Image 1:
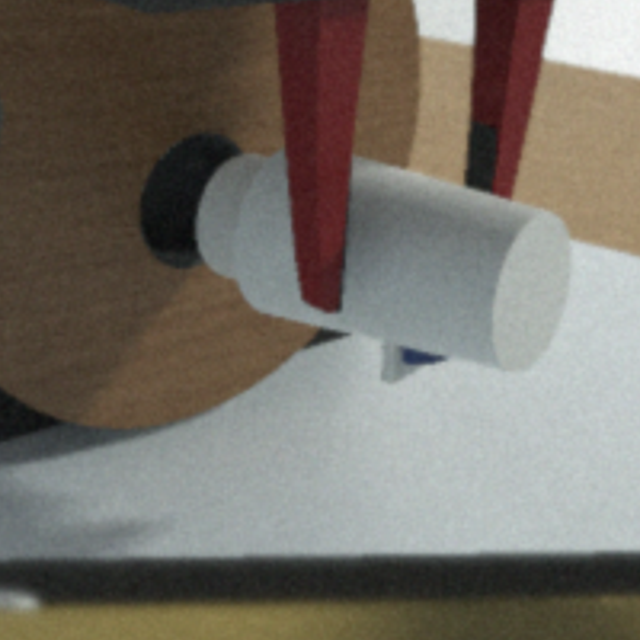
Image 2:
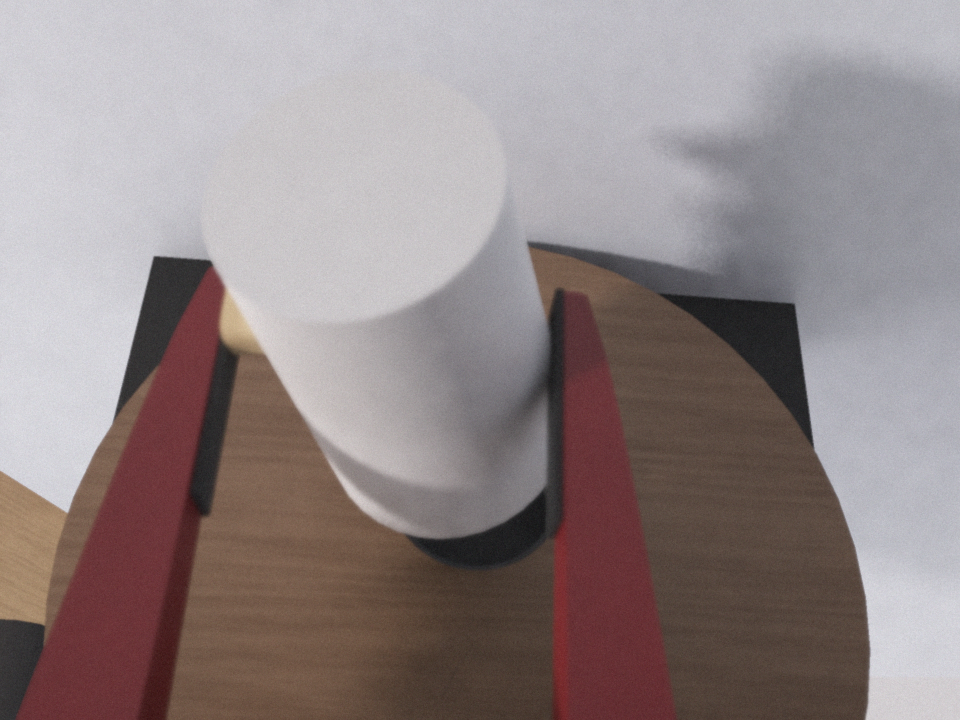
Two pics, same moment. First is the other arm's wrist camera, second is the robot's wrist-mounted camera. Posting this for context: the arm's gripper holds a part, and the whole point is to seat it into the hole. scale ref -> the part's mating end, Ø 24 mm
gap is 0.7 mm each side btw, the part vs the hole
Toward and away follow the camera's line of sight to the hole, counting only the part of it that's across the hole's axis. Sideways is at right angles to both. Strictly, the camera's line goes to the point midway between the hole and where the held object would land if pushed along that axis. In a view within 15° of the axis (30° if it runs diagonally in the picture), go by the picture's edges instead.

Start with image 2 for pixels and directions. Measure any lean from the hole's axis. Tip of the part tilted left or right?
Right
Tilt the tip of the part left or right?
Left
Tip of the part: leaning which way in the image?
Right
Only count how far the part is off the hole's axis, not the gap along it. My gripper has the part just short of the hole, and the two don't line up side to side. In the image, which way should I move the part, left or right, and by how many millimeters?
Right, 2.9 mm
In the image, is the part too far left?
Yes
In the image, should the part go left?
No
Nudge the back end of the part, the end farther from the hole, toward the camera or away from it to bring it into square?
Away from it
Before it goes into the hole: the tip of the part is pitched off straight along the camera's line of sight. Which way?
Away from the lens
